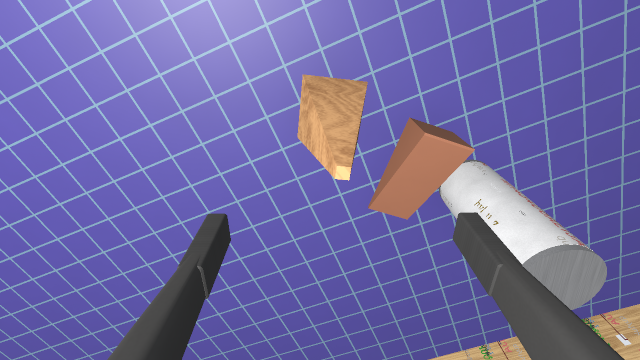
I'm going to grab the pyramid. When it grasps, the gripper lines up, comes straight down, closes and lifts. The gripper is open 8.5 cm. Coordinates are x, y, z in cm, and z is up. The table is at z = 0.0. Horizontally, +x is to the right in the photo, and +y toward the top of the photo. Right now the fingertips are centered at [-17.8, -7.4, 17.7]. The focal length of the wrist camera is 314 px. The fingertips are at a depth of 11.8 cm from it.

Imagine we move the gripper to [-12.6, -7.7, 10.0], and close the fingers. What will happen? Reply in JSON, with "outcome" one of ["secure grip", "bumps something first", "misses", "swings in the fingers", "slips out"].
{"outcome": "bumps something first"}

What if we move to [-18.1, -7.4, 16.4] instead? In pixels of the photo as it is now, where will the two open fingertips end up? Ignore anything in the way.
[229, 209] and [435, 208]

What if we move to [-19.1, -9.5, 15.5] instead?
[217, 238] and [399, 237]

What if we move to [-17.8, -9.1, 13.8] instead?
[252, 211] and [418, 210]

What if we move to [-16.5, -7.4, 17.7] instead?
[264, 227] and [488, 225]
